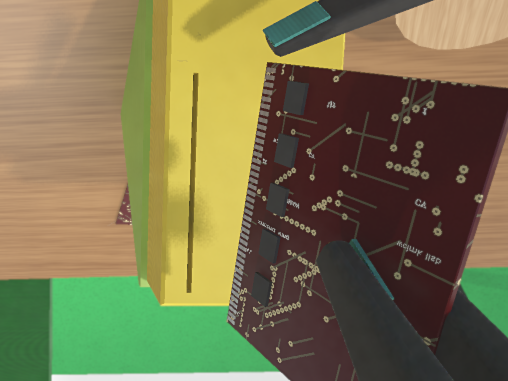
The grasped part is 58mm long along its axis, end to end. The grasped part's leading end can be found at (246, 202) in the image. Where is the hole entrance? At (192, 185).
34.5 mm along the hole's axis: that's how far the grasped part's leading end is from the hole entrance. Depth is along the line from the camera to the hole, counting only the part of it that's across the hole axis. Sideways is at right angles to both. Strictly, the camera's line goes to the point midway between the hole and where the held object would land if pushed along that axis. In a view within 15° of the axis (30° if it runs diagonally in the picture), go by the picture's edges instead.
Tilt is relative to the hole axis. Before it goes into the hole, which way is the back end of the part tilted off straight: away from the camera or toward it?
The back end is tilted 20.2° away from the camera.
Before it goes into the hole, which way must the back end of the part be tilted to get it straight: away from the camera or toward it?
The back end must be tilted 20.2° toward the camera.
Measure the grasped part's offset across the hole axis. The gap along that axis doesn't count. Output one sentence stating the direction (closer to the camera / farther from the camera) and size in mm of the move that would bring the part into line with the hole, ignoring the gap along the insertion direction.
Move it 6.1 mm closer to the camera.
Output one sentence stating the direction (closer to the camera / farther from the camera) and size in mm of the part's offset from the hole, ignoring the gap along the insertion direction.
The part is 6.1 mm farther from the camera.
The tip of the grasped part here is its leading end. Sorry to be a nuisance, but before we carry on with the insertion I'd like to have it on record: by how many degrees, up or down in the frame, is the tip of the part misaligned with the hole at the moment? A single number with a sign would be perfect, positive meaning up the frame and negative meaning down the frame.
+2.5°
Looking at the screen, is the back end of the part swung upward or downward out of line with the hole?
downward
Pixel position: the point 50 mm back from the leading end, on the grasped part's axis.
(407, 287)
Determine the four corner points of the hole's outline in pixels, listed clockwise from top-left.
(193, 77), (198, 77), (191, 288), (186, 288)
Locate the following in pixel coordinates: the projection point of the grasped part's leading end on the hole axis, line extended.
(224, 201)
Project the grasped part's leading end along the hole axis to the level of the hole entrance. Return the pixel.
(209, 186)
